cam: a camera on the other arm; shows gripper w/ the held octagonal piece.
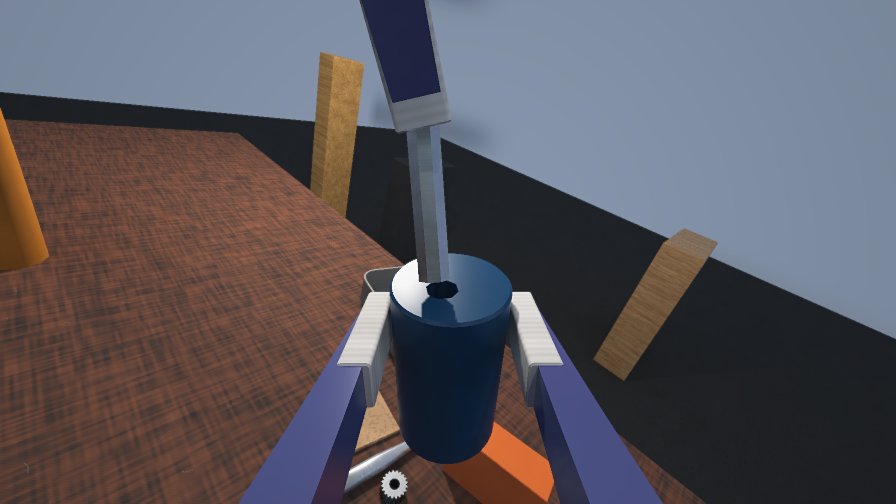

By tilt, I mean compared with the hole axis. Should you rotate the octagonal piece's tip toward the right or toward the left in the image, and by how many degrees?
Toward the left, 5°

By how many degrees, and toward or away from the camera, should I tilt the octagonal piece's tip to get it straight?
21 degrees, away from the camera.

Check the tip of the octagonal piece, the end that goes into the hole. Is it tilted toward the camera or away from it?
Toward the camera

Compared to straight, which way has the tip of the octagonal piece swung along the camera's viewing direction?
Toward the camera

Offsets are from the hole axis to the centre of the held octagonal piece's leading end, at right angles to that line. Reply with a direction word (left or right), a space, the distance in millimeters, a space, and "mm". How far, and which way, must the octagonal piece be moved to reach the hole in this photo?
right 2.6 mm

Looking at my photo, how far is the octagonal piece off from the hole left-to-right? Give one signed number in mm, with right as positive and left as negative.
-2.6 mm

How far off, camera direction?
2.0 mm too close to the camera.
